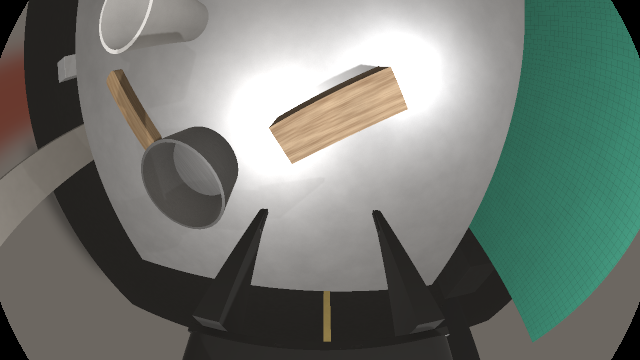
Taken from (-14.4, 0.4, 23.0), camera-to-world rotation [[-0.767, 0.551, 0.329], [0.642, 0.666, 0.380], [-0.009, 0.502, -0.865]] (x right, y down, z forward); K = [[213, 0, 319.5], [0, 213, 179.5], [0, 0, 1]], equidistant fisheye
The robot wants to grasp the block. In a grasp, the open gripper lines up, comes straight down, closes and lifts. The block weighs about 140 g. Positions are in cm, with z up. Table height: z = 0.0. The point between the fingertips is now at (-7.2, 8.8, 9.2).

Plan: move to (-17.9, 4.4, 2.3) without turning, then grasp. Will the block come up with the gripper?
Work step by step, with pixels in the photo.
Open fingertips: (331, 76) and (418, 84)
Their height above the table: 2.3 cm
Way in: clear.
The fingers overlap it by 2.2 cm from their tips.
They meet a corner or a slope.
That's too steep for friction to hold.
Answer: No

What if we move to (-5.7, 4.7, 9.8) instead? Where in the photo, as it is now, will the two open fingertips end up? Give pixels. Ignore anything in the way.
(219, 191) and (328, 194)

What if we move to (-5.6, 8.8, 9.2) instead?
(256, 219) and (356, 221)
